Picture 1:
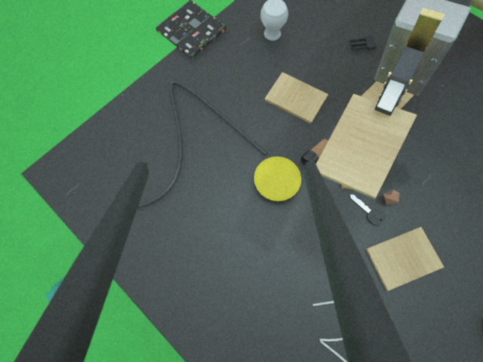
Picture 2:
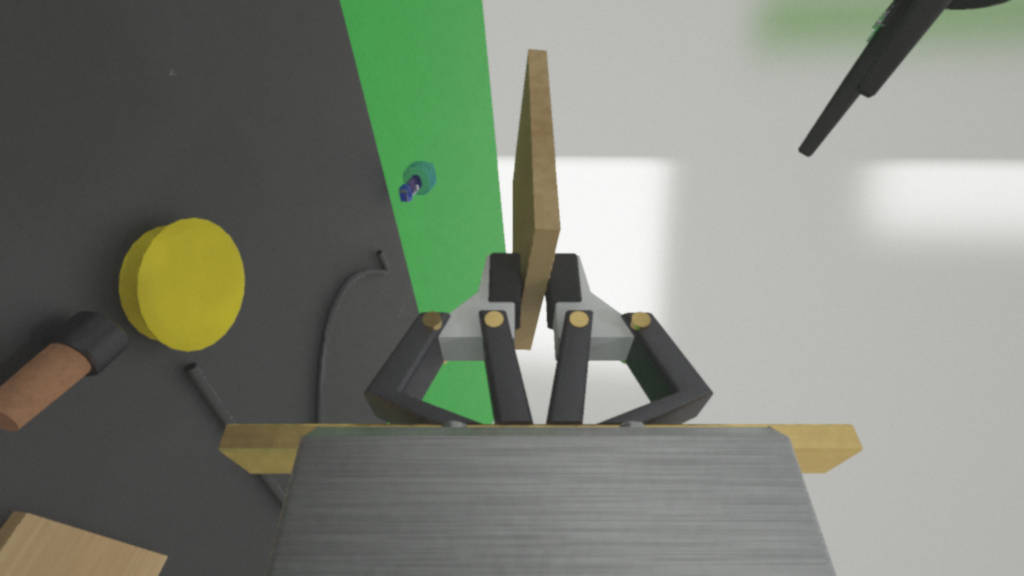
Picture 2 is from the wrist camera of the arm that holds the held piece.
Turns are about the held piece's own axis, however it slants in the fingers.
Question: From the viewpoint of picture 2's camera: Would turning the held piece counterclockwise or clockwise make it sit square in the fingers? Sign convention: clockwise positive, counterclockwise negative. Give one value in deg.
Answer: -5

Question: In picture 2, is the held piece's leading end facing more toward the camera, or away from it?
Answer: Away

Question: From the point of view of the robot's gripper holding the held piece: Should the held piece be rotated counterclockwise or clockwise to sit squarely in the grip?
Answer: Counterclockwise
